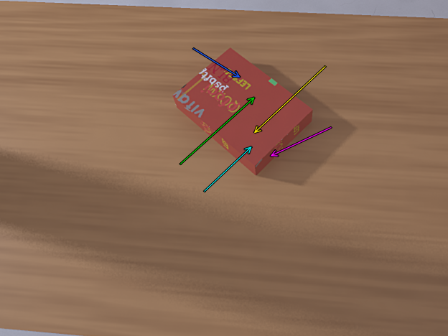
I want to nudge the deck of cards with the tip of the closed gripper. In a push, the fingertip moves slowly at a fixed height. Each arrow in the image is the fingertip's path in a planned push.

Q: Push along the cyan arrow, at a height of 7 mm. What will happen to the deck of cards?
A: It slides, and turns counterclockwise by about 15° (seen from above).
